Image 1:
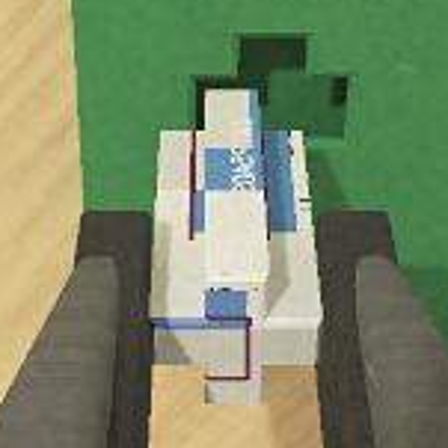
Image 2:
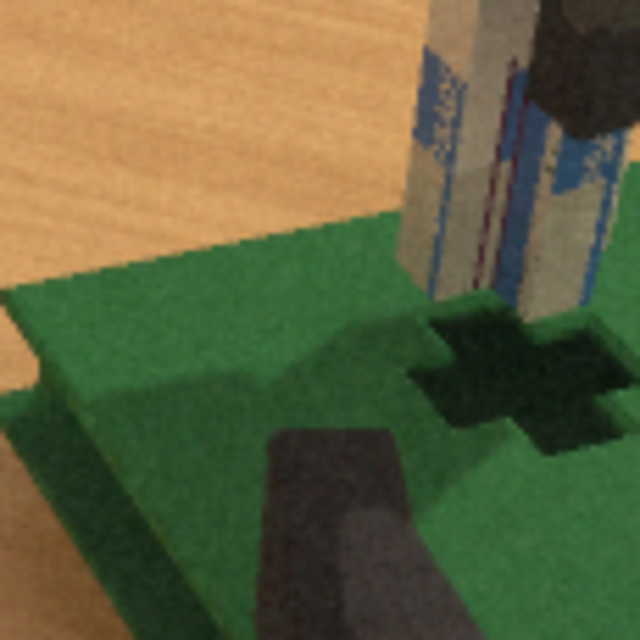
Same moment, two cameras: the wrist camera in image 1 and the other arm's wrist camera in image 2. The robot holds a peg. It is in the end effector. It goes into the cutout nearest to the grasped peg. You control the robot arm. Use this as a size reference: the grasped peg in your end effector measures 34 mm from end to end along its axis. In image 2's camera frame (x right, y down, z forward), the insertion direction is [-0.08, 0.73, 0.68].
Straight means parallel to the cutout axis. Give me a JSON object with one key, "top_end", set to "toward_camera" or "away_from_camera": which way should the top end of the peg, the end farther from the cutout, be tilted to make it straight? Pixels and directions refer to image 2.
{"top_end": "away_from_camera"}
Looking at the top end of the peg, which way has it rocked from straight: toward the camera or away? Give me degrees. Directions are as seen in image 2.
Toward the camera, 4°
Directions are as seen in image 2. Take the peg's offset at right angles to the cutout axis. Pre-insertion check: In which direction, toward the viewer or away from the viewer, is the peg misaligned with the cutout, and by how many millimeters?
Away from the viewer, 2.8 mm
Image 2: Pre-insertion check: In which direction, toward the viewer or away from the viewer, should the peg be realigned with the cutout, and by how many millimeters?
Toward the viewer, 2.8 mm
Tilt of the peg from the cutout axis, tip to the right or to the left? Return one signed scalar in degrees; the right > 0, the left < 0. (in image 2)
+5
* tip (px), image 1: [230, 150]
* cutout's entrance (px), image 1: [271, 111]
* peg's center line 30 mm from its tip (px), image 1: [234, 314]
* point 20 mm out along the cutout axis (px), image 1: [280, 189]
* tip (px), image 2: [501, 259]
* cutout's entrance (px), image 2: [526, 369]
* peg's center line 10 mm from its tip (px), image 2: [519, 156]
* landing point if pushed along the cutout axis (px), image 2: [479, 335]
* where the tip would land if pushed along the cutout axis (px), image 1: [229, 121]
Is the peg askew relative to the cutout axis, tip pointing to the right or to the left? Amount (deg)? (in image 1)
right, 1°
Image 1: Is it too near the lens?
No
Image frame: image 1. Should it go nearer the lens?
Yes
